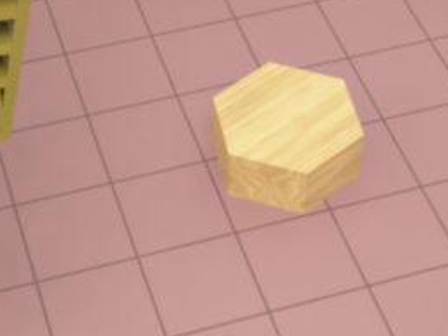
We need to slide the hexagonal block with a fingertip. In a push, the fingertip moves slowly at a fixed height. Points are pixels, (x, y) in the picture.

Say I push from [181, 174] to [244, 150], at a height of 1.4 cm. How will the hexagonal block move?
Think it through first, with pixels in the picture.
In the picture, it goes mostly right.
The center of mass is at [286, 136].
The push's line passes through the center of mass.
Pushing right, through the center of mass, slides it with almost no turn.
Answer: It slides along with almost no turn.
